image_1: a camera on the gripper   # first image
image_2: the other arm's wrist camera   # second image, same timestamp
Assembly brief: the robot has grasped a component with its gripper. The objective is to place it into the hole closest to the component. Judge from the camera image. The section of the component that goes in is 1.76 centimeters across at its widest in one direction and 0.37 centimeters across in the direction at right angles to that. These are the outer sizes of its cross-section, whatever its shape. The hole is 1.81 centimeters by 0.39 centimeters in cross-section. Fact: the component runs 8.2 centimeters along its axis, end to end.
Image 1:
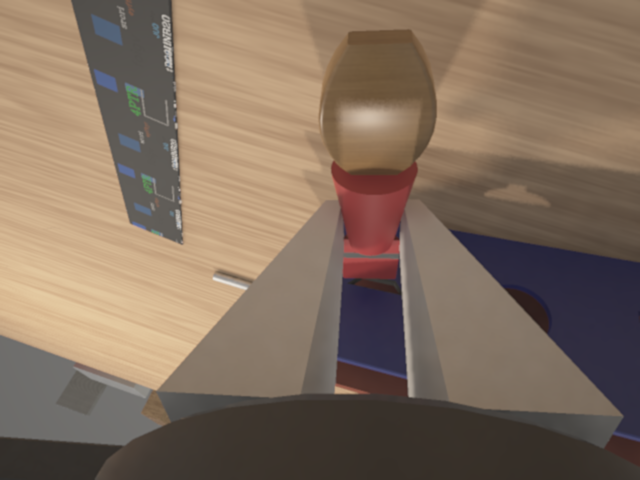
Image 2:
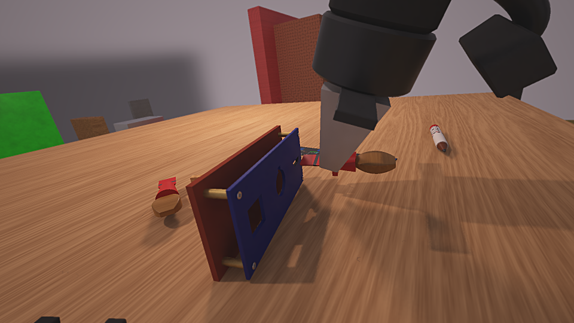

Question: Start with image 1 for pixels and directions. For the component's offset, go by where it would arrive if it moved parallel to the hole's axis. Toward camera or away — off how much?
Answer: 0.8 mm away from the camera.
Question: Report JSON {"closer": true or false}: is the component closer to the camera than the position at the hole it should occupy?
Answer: {"closer": false}
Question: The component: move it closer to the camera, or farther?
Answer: Closer
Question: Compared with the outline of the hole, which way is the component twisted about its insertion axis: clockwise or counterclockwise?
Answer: It's twisted counterclockwise.
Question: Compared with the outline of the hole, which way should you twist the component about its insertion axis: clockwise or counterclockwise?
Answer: Twist it clockwise.
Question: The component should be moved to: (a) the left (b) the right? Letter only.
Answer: b
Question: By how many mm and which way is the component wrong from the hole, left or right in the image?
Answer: 2.9 mm left
